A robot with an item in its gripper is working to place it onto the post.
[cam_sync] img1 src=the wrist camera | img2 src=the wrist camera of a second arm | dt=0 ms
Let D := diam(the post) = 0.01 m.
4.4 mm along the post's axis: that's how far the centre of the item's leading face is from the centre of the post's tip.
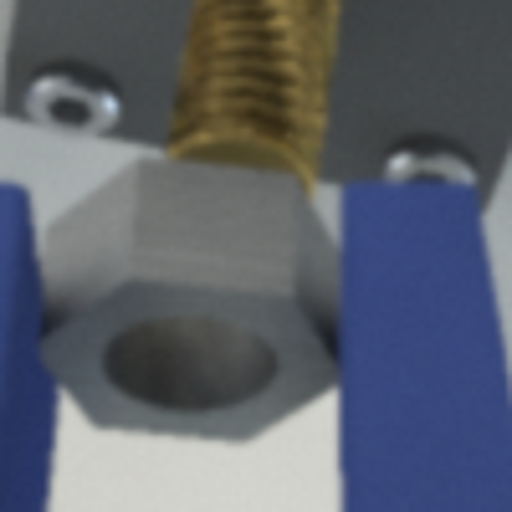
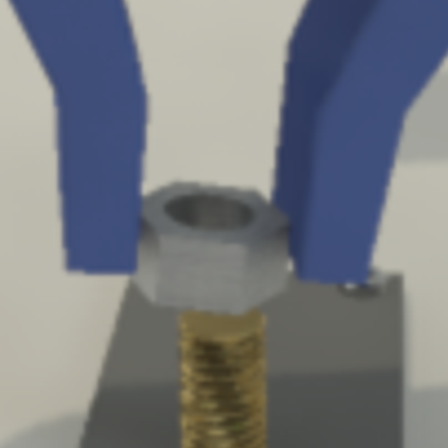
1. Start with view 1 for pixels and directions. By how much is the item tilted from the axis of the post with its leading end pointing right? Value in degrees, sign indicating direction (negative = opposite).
-6
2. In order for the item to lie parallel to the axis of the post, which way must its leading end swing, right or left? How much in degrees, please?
Right, 6 degrees
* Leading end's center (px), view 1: [196, 239]
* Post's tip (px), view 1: [237, 186]
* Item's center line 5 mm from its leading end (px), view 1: [192, 311]
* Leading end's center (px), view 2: [203, 281]
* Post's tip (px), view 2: [221, 317]
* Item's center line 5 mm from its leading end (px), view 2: [207, 240]
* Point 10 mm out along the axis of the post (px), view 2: [219, 236]
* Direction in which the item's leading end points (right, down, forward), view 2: [-0.06, 0.93, 0.35]
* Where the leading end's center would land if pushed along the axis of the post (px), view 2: [204, 316]
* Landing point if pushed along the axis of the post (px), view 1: [207, 179]
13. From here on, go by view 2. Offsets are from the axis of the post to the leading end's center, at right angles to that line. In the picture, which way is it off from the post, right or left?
left
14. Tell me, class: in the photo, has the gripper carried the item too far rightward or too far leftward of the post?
It has carried it too far leftward.
